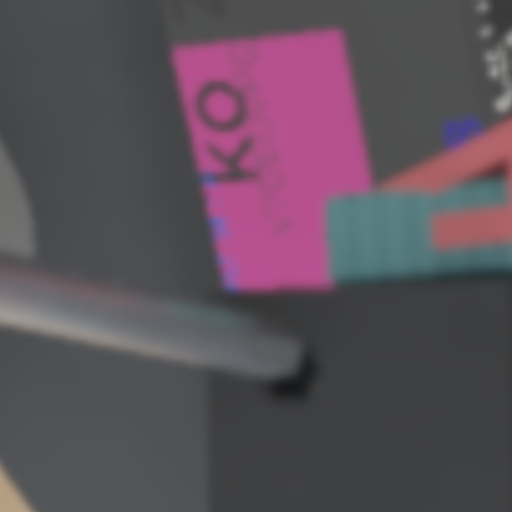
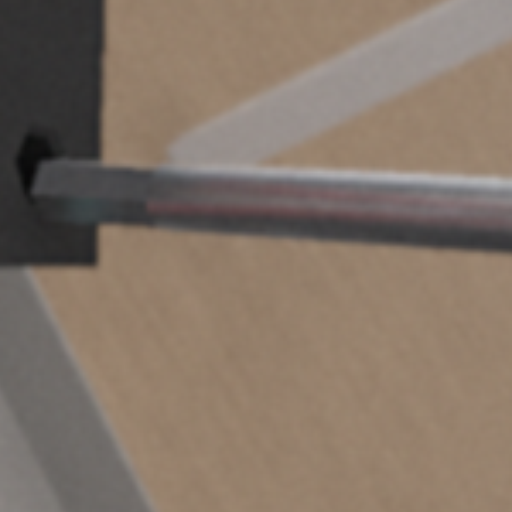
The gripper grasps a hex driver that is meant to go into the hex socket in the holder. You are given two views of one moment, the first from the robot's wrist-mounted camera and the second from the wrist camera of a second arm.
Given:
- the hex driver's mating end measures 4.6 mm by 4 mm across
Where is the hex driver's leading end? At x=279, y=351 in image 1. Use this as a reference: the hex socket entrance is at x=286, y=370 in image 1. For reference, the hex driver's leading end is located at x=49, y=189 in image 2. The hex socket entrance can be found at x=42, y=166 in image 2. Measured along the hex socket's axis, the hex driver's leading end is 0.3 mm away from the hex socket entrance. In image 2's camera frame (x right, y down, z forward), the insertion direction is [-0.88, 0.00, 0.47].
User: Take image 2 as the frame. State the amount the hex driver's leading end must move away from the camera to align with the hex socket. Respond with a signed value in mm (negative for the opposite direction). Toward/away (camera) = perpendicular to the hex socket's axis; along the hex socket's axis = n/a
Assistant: -0.3
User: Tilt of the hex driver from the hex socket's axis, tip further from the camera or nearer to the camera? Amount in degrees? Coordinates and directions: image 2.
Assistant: Further, 2 deg
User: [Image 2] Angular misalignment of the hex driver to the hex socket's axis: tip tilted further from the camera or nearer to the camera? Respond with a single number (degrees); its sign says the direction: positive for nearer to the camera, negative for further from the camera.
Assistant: -2
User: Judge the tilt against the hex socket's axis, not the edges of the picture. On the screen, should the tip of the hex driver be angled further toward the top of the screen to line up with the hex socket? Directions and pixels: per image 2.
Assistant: No
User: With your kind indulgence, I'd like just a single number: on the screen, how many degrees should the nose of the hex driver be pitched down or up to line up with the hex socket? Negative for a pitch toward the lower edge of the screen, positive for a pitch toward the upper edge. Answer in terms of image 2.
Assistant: -4°
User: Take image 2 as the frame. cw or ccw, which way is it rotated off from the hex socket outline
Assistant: ccw
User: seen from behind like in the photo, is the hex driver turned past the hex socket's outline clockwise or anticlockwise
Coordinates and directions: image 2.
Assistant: anticlockwise
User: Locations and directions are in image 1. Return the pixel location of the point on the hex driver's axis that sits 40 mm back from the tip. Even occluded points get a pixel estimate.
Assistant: x=55, y=299
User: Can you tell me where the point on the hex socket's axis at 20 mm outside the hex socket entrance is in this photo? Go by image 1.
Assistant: x=177, y=367
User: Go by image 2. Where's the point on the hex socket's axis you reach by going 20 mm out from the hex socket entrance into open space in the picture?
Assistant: x=292, y=158
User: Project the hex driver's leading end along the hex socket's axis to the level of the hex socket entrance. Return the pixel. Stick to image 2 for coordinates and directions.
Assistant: x=45, y=189
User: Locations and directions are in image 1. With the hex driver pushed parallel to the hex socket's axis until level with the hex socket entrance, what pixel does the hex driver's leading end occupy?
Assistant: x=281, y=351
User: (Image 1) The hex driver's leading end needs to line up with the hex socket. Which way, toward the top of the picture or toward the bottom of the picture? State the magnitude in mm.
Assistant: Down, 1.6 mm
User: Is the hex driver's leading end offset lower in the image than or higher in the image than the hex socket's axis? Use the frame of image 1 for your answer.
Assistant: Higher
